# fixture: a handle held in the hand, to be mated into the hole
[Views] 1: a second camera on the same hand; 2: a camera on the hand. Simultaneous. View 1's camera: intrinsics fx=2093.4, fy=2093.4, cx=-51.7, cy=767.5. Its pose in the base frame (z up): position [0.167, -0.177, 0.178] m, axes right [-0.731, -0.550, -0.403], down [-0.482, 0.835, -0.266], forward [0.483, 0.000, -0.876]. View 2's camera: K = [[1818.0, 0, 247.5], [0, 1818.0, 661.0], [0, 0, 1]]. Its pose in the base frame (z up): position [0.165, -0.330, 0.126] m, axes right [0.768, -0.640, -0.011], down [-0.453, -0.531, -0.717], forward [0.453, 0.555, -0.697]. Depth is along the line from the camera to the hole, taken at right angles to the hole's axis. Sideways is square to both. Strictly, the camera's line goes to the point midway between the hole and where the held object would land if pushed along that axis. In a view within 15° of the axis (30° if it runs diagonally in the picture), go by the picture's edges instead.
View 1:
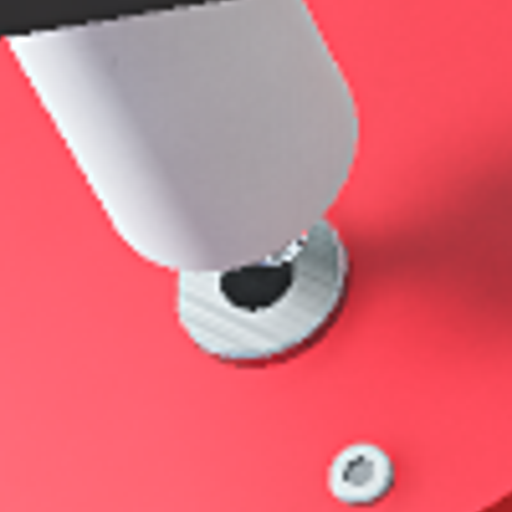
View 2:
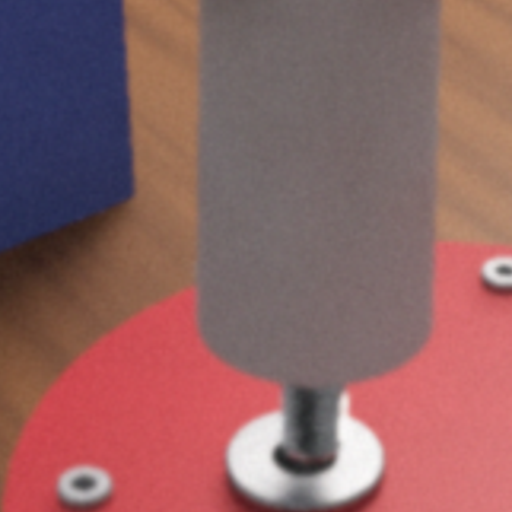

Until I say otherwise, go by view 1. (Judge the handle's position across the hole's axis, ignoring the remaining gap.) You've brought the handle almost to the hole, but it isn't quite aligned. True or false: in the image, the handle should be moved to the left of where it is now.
True
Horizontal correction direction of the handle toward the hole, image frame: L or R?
L
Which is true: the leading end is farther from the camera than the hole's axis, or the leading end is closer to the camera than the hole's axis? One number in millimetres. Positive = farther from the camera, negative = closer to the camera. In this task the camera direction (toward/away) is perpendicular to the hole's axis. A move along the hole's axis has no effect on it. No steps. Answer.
0
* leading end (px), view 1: (273, 236)
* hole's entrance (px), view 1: (257, 276)
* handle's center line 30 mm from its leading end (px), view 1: (162, 34)
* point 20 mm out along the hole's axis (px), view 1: (187, 155)
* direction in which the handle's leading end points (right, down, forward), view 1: [0.40, 0.27, 0.88]
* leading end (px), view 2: (312, 442)
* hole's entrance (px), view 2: (304, 455)
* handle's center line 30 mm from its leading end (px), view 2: (317, 145)
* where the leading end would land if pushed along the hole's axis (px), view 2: (312, 473)
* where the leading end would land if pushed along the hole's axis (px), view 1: (284, 257)
